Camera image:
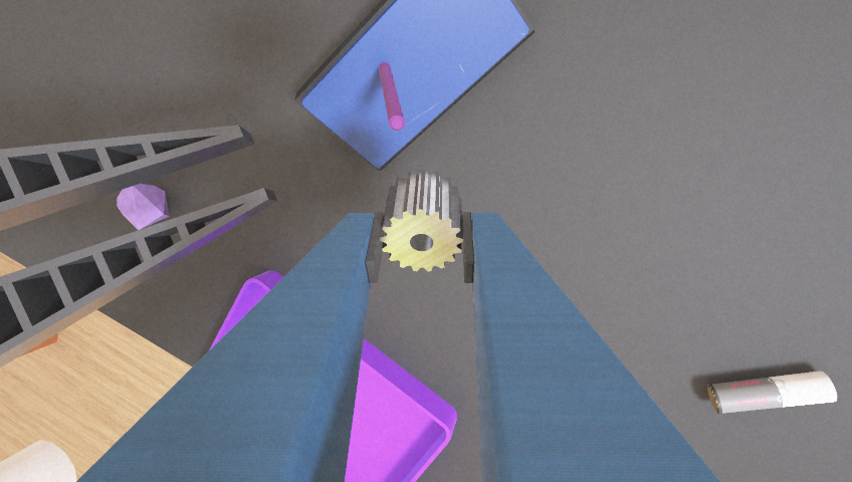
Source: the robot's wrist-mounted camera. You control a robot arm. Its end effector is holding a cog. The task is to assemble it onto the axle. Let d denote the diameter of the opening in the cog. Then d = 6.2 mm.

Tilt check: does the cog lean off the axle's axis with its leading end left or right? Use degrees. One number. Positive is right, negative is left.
11
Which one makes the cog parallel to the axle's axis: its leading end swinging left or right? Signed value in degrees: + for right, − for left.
-11
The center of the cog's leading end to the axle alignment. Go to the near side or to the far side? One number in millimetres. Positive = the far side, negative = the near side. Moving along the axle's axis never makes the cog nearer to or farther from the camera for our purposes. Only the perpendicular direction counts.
-4.9
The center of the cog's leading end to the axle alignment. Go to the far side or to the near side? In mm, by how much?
4.9 mm to the near side
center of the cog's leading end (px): x=424, y=200
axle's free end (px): x=397, y=124
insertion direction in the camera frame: [-0.16, -0.62, 0.77]
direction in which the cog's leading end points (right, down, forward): [0.03, -0.66, 0.75]
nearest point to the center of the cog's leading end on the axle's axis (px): x=411, y=189
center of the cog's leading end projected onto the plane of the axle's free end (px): x=407, y=134
